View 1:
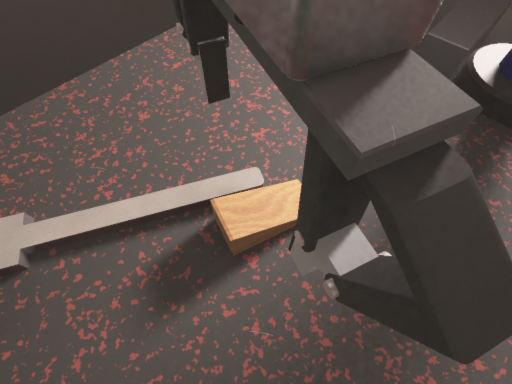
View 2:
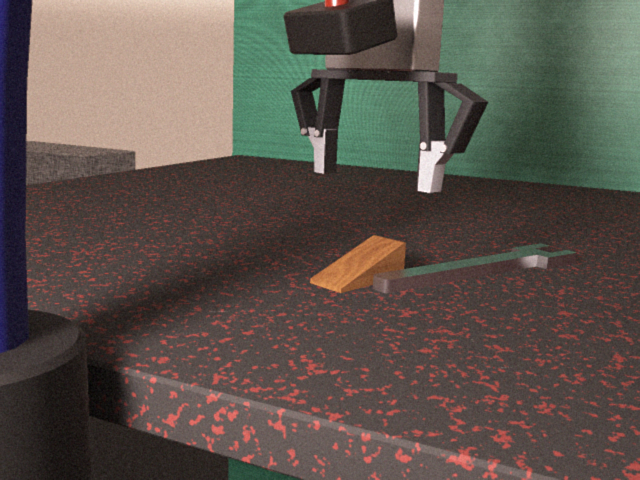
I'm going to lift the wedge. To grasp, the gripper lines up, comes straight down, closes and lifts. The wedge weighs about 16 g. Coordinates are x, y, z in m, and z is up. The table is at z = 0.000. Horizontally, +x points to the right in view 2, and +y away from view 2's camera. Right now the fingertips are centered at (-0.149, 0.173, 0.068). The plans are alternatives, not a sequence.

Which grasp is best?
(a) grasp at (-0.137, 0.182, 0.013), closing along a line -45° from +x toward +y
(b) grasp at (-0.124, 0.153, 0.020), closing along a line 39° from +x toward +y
(a)

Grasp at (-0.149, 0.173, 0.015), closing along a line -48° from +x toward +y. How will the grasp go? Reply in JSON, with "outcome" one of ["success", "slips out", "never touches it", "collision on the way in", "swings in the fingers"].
{"outcome": "success"}

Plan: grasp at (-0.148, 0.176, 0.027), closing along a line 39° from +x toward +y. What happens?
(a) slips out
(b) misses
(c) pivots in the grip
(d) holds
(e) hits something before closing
b

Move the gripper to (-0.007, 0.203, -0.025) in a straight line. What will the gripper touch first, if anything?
The table

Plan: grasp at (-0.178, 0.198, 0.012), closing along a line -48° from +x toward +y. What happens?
A finger hits the wedge on the way in.

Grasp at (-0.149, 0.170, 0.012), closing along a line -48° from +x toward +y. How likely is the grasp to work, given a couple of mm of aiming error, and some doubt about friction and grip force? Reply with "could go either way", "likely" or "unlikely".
likely
